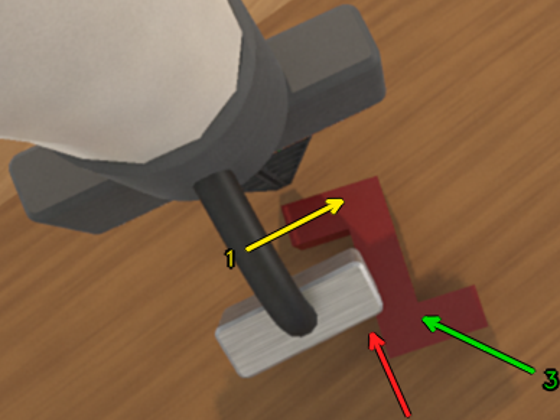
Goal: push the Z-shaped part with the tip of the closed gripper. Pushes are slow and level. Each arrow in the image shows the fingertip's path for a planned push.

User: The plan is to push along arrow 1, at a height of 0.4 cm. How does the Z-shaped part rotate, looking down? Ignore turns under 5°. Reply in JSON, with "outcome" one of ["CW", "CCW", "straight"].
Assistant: {"outcome": "CW"}
